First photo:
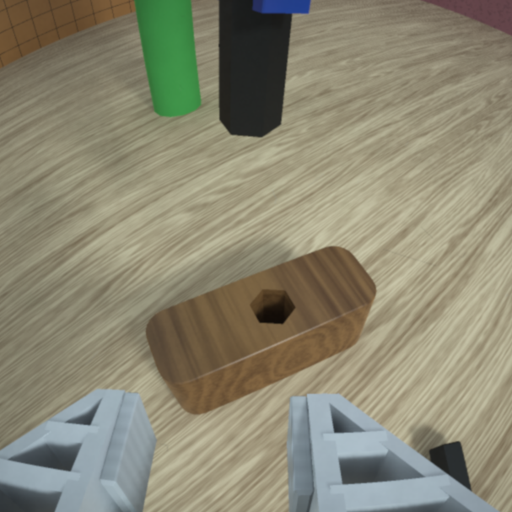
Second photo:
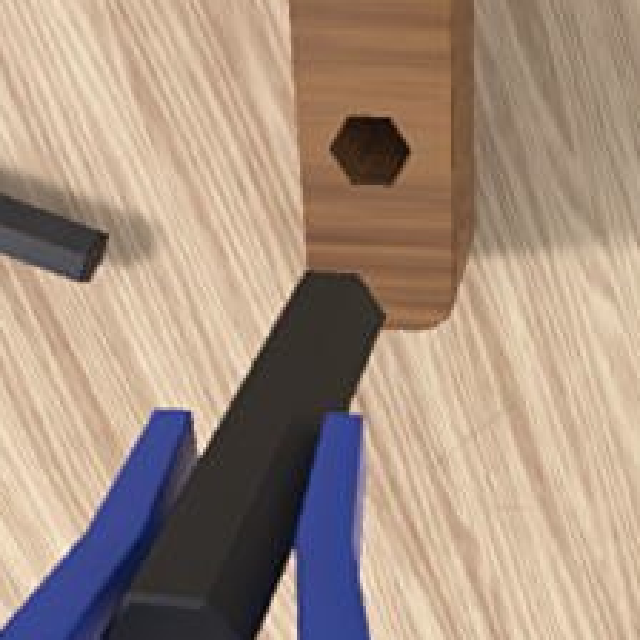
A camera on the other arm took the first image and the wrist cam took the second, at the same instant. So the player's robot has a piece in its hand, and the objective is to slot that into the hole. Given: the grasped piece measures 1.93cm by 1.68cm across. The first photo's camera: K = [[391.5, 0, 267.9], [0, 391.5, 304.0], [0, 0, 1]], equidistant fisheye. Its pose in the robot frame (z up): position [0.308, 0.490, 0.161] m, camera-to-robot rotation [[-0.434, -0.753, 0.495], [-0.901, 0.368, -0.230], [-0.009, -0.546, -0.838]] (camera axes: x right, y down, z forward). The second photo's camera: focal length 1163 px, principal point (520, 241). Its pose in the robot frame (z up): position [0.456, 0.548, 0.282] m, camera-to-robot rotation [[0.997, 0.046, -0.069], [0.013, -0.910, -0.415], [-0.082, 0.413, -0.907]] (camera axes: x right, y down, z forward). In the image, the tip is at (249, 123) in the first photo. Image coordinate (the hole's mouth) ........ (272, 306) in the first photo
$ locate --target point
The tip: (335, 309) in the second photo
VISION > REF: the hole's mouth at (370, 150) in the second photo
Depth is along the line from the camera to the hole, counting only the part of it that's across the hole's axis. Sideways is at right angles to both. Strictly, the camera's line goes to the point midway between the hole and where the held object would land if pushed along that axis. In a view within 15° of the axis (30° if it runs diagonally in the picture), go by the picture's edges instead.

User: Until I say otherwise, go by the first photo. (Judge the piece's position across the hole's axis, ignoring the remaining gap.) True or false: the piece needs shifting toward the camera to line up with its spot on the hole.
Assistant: True

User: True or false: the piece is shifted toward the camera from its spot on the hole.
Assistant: False

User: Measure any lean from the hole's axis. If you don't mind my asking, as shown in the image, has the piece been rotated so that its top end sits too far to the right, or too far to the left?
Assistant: Its top end sits 4° too far to the right.

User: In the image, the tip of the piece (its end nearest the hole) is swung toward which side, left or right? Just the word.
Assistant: left

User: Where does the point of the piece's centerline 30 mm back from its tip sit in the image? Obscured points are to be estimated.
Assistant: (254, 34)

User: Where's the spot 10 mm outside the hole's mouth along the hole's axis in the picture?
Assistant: (272, 293)

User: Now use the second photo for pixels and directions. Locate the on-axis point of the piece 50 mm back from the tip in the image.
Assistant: (250, 488)

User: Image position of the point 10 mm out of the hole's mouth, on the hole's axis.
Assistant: (362, 164)

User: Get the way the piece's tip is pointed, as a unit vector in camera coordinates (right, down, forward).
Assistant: [0.11, -0.47, 0.88]

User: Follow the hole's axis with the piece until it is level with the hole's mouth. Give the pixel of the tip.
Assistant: (415, 145)

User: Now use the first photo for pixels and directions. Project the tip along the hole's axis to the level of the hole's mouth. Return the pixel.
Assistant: (258, 289)
